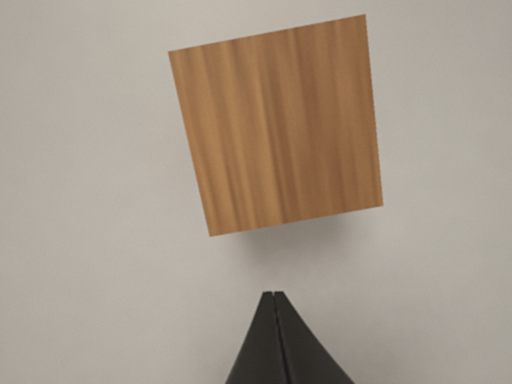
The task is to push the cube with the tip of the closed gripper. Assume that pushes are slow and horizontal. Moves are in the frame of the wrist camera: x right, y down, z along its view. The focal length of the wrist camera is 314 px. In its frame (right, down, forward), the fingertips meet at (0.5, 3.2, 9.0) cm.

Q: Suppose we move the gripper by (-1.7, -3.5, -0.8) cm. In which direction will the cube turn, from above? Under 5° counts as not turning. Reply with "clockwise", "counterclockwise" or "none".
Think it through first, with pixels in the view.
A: The push goes from (272, 304) to (209, 179).
In the view, it goes mostly up.
The center of mass is at (274, 130).
The push's line passes left of the center of mass.
Pushing up, left of the center of mass, turns it clockwise.
Answer: clockwise

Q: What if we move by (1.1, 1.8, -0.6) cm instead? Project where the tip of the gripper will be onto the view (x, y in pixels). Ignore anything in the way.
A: (314, 380)

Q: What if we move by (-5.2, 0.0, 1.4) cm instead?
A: (114, 288)

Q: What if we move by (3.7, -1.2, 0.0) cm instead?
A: (400, 262)

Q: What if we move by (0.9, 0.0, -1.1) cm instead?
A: (310, 320)

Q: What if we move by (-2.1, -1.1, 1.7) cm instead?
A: (208, 253)

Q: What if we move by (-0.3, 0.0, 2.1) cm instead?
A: (260, 282)
